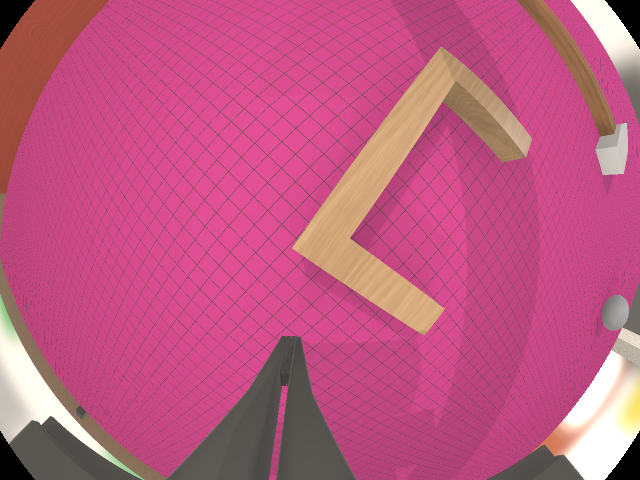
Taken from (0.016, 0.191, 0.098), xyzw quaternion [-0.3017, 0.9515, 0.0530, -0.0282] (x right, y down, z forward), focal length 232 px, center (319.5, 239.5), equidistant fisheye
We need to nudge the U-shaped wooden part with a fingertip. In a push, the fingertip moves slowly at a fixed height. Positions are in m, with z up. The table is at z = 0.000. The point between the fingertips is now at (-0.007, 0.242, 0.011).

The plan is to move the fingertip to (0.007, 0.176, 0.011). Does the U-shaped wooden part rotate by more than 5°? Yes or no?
Yes

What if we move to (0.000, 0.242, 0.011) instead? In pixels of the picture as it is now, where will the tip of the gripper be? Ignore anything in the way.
(279, 334)

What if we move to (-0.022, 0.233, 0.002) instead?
(329, 335)

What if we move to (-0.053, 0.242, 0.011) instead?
(372, 384)
